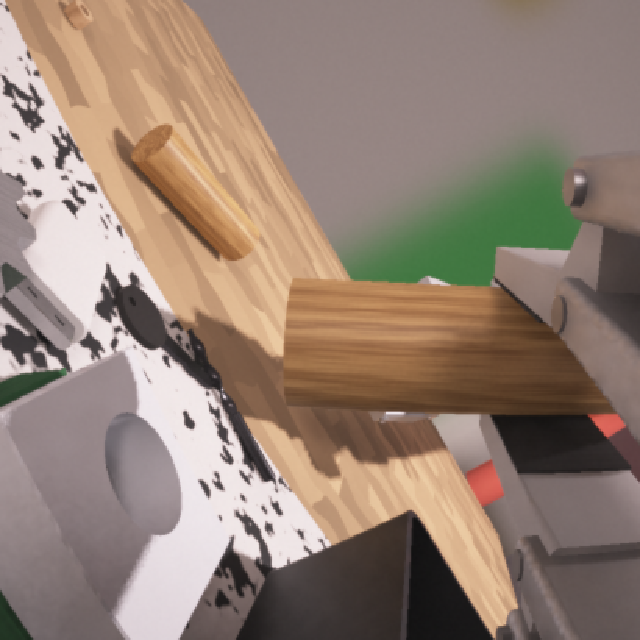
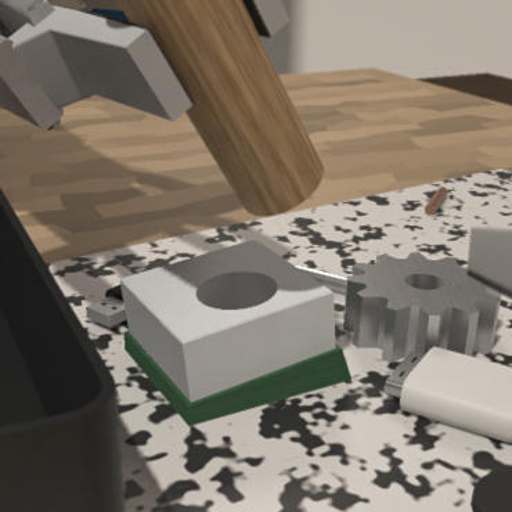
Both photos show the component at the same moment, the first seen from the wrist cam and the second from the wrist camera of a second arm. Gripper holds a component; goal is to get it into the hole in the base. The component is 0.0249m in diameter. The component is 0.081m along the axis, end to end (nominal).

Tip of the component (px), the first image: (291, 342)
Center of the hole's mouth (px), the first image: (145, 473)
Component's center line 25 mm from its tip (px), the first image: (421, 348)
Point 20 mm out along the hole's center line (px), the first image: (233, 442)
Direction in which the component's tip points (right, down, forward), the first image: [-1.00, -0.05, 0.00]
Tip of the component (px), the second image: (282, 184)
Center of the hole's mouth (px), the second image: (236, 289)
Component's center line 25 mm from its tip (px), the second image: (242, 112)
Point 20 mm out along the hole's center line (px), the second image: (230, 229)
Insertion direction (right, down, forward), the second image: [0.07, 0.86, 0.51]
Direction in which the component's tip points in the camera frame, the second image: [0.41, 0.61, 0.68]
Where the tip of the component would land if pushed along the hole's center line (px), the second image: (289, 294)
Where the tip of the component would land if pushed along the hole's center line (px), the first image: (144, 402)
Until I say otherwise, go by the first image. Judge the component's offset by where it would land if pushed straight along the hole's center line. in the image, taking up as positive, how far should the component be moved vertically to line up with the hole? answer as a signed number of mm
-13.4 mm
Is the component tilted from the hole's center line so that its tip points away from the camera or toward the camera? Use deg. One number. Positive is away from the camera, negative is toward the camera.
-8.7
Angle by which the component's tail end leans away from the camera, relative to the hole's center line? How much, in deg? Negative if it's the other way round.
8.7
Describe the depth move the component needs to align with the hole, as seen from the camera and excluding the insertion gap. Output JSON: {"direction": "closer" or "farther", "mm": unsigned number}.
{"direction": "closer", "mm": 10.2}
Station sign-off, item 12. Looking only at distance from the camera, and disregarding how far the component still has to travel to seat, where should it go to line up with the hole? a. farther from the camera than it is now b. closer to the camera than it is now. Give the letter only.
b
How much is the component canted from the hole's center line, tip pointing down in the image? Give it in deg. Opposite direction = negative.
-24.9
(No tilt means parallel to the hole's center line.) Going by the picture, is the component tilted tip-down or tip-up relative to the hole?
tip-up
